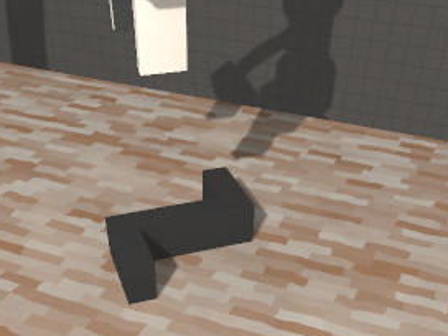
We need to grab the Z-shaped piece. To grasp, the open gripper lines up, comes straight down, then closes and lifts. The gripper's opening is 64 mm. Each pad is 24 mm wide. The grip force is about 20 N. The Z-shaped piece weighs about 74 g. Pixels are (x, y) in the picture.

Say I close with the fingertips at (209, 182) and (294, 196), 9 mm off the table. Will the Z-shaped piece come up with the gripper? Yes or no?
No
